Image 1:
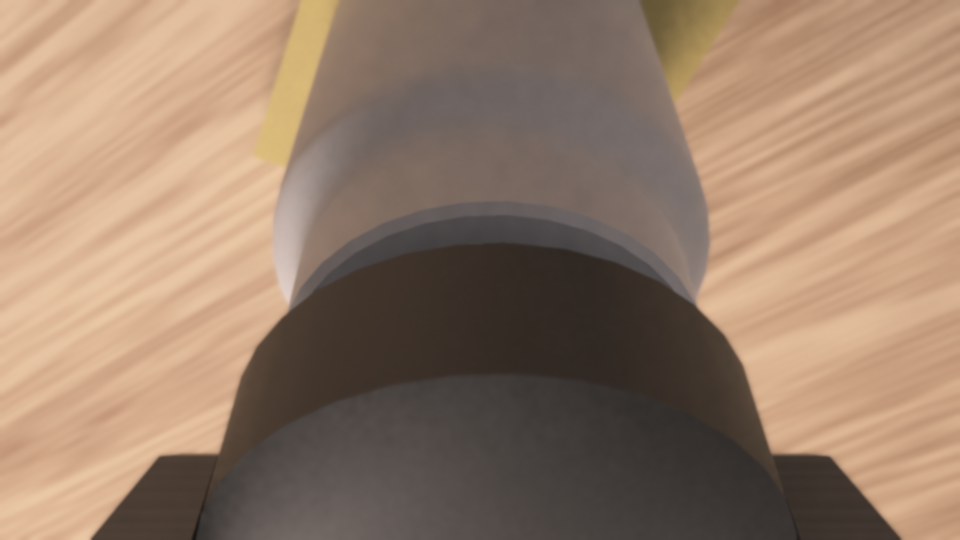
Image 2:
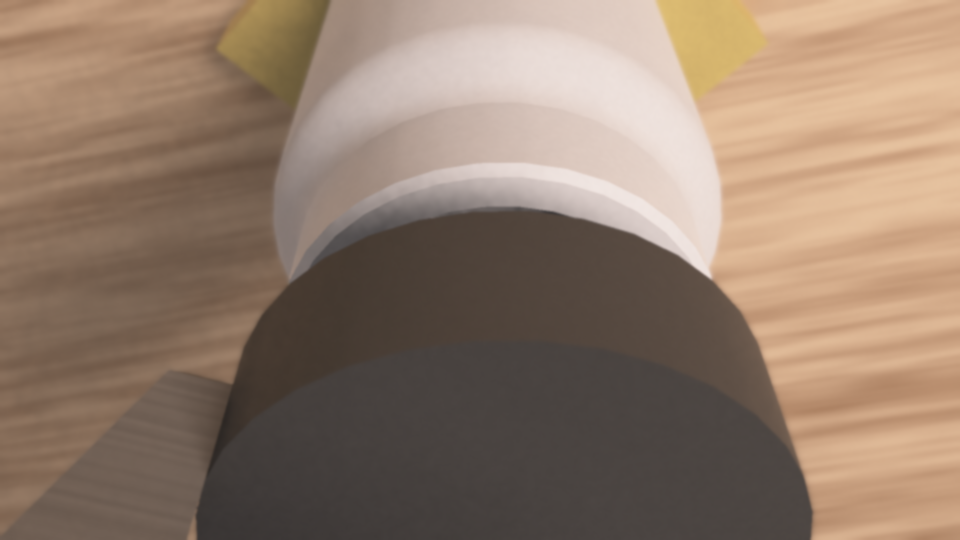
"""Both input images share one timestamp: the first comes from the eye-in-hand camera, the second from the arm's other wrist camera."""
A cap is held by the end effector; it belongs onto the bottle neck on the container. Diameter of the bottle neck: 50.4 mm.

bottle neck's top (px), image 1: x=492, y=382
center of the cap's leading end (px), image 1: x=493, y=445
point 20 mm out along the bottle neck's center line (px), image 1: x=494, y=524
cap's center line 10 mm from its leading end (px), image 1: x=494, y=523
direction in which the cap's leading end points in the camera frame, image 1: [0.00, -0.62, 0.78]
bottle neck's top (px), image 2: x=500, y=354
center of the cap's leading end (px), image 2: x=500, y=424
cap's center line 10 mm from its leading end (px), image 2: x=501, y=501
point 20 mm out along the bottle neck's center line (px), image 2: x=503, y=496
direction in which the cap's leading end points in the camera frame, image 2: [0.00, -0.62, 0.78]
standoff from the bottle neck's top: 10.2 mm
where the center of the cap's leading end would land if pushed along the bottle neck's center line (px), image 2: x=498, y=357
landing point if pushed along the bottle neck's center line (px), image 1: x=492, y=378
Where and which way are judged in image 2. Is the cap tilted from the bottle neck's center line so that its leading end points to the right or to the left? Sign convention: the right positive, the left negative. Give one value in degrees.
0
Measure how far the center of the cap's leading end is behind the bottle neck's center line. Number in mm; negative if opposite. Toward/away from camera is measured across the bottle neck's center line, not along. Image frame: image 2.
0.5
